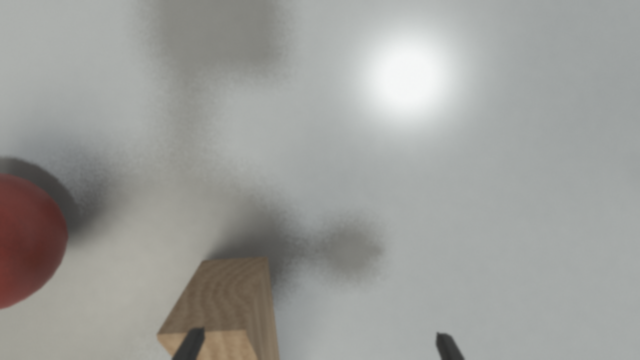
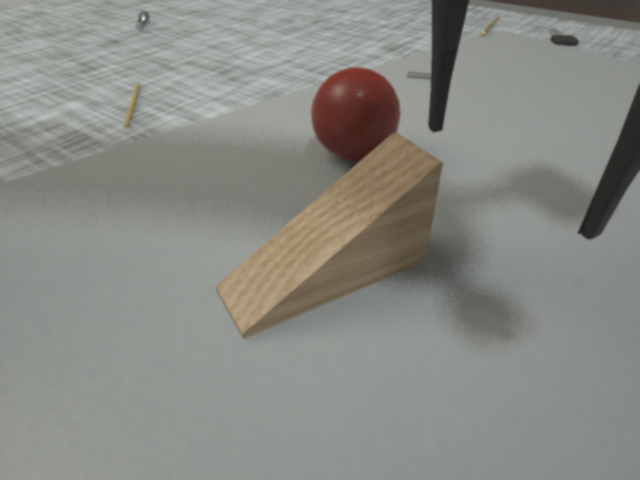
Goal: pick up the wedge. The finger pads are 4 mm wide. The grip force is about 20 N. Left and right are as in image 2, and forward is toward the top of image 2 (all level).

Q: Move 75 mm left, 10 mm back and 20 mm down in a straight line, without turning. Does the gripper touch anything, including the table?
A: No
